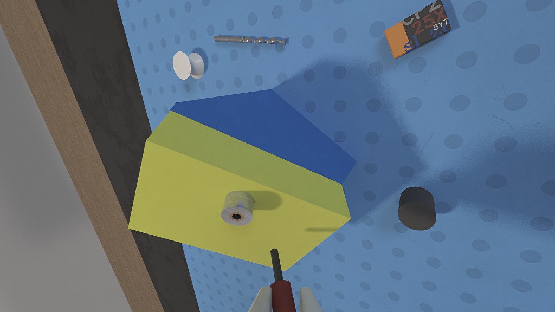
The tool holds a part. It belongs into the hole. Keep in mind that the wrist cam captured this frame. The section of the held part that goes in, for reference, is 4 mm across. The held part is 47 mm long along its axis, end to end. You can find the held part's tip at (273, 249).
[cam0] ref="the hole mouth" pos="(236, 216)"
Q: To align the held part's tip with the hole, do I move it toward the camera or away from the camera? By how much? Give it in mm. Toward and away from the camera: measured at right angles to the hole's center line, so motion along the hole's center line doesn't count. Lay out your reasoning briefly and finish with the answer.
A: Tip at (273, 249), hole at (236, 216)
Gap along the axis ≈ 2.8 mm
Pushed straight in, it lands at (274, 244)
Its miss has a component of 24.7 px away from the camera
Scale that way ≈ 1.12 px/mm
Offset = 24.7 / 1.12 = 22.1 mm
Final answer: 22.1 mm toward
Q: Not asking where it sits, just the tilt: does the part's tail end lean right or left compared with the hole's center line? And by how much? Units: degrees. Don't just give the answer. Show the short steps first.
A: Tip at (273, 249)
20 mm back along its center line: (280, 290)
If it were straight, that would be at (272, 291)
The difference has a component of 8.1 px right
At about 2.18 px/mm, that's 8.1 / 2.18 = 3.7 mm
Its tail end leans asin(3.7 / 20) = 11° that way, so its tip points left
Final answer: 11° right
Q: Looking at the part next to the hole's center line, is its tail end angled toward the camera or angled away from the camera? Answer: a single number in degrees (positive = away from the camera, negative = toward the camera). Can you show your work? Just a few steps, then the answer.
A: Tip at (273, 249)
20 mm back along its center line: (280, 290)
If it were straight, that would be at (272, 291)
The difference has a component of 1.1 px toward the camera
At about 0.91 px/mm, that's 1.1 / 0.91 = 1.2 mm
Its tail end leans asin(1.2 / 20) = 3° that way, so its tip points away from the camera
Final answer: -3
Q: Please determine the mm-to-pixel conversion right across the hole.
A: 2.1
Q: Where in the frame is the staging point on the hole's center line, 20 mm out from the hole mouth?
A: (228, 258)
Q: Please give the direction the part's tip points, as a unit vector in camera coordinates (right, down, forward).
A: [-0.17, -0.59, 0.79]
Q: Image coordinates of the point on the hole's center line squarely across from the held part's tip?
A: (235, 221)
